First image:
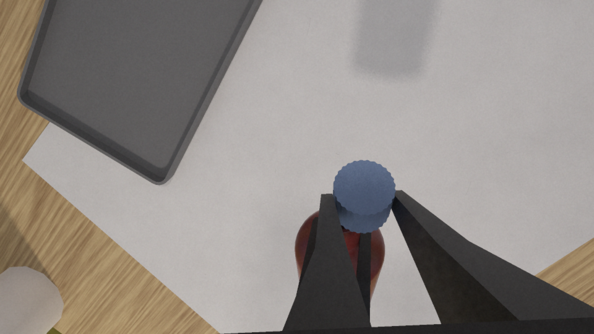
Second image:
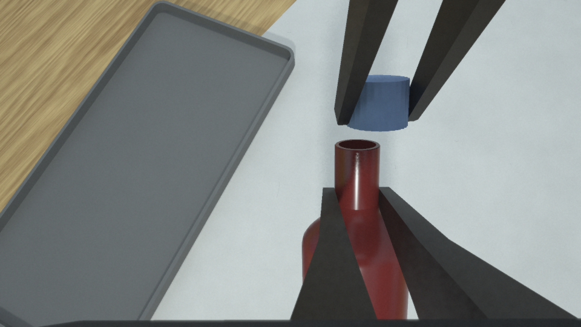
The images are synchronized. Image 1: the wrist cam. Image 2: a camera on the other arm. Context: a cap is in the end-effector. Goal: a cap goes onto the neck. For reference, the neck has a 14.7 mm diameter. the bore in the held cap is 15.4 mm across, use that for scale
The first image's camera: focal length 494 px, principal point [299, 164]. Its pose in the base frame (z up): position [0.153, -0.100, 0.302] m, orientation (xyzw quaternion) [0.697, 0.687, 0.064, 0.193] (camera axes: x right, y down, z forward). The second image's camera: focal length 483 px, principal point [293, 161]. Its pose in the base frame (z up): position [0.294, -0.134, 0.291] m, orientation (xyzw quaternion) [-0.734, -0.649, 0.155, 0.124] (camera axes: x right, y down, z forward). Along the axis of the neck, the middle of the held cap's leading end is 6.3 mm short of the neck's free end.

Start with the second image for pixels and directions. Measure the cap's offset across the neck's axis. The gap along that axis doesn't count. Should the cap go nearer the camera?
Yes
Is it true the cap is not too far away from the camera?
No
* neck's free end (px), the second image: [357, 144]
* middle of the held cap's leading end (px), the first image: [361, 206]
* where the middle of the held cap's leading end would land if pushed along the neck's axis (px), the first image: [360, 214]
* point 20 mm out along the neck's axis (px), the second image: [358, 82]
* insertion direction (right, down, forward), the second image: [0.02, 0.96, 0.28]
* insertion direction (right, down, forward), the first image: [0.04, 0.49, 0.87]
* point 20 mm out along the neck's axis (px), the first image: [344, 187]
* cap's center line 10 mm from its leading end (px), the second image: [377, 93]
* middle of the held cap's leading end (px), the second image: [376, 124]
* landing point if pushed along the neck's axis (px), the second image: [376, 143]
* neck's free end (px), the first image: [342, 213]
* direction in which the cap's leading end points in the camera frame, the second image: [0.02, 0.96, 0.28]
